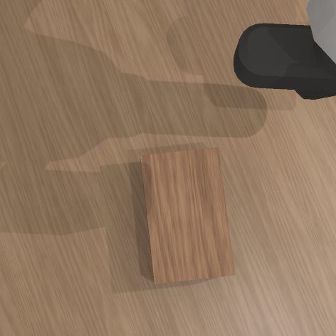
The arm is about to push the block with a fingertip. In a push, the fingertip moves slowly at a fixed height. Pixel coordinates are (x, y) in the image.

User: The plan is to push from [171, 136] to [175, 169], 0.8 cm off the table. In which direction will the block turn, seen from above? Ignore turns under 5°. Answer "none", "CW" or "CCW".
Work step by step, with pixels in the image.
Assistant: In the image, it goes mostly down.
The center of mass is at [185, 216].
The push's line passes through the center of mass.
Pushing down, through the center of mass, slides it with almost no turn.
Answer: none
